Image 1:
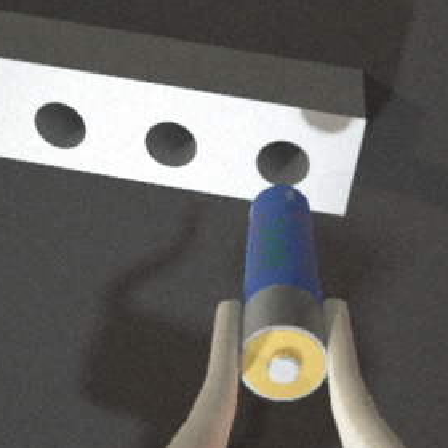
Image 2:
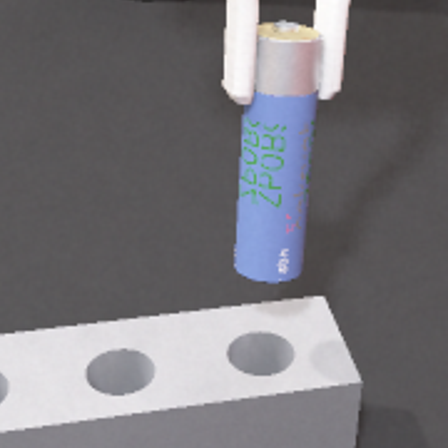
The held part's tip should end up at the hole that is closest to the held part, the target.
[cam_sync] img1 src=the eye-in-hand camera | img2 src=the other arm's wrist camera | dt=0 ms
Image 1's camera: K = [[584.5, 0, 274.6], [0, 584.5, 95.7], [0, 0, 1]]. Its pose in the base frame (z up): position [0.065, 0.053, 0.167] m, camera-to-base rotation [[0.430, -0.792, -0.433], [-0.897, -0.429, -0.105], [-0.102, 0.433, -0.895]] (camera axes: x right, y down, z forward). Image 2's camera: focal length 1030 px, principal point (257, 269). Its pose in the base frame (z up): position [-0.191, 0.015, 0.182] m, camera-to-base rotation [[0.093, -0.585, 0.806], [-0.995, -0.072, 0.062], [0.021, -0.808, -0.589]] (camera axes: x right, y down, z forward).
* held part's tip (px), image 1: (280, 211)
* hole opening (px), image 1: (282, 164)
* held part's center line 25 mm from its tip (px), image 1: (281, 272)
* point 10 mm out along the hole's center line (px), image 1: (279, 185)
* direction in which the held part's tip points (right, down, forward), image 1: [0.00, -0.29, 0.96]
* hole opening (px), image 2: (260, 353)
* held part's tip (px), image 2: (268, 268)
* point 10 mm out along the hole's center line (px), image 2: (261, 318)
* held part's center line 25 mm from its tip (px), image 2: (276, 156)
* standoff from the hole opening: 22.2 mm
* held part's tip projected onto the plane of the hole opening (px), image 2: (265, 349)
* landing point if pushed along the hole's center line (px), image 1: (288, 161)

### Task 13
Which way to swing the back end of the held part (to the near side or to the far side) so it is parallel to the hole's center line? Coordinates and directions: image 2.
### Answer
near side

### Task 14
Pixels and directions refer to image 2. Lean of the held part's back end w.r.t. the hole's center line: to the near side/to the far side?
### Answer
far side

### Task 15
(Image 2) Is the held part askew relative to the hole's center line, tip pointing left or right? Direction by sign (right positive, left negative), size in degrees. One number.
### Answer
-2

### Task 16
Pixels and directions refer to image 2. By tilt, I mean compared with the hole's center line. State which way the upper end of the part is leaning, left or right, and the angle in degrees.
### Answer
Right, 2 degrees

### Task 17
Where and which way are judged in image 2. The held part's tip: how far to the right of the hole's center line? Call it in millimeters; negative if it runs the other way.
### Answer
+1.0

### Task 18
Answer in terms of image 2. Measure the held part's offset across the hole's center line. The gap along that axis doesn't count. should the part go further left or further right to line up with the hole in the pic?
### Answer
further left

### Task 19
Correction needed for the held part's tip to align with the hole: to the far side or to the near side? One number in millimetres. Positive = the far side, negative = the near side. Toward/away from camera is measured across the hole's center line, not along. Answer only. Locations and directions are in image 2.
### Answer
-1.5

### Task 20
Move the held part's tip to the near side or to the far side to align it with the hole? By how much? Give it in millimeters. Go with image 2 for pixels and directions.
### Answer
1.5 mm to the near side
